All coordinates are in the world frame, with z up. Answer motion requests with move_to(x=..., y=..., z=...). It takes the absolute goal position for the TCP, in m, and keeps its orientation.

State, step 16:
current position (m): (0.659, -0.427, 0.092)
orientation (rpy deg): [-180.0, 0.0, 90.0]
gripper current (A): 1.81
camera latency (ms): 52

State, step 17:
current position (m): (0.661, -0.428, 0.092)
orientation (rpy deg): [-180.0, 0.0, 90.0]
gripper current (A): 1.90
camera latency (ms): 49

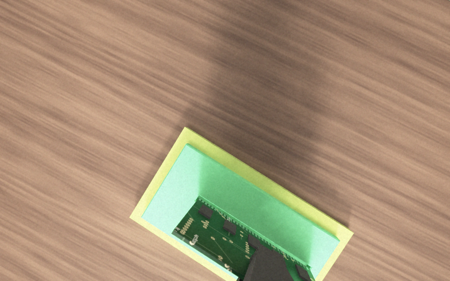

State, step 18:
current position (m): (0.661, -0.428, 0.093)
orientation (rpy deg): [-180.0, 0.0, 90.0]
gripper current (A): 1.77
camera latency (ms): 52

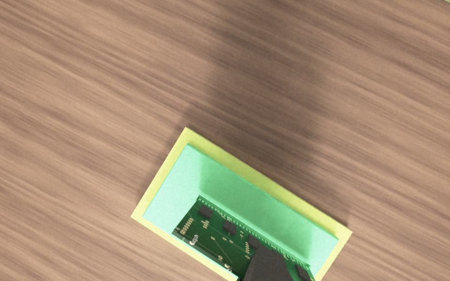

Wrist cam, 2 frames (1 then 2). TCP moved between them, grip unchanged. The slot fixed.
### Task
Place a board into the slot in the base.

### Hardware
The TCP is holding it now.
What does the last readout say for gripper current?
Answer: 1.77 A
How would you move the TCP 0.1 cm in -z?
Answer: move_to(x=0.661, y=-0.428, z=0.092)
